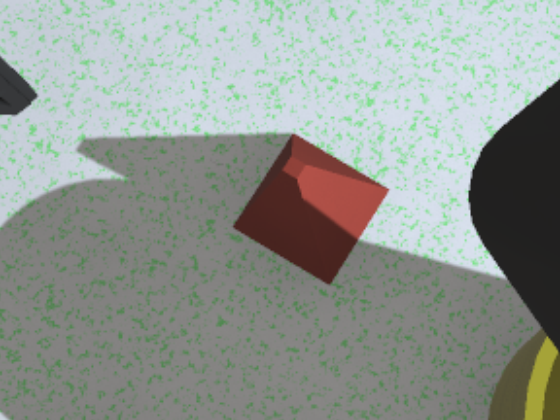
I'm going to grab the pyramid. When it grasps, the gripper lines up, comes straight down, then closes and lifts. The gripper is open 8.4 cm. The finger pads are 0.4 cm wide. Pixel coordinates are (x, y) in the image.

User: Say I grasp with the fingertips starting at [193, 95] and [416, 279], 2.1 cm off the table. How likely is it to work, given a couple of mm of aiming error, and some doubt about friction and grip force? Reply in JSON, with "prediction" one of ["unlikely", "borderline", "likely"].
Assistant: {"prediction": "likely"}
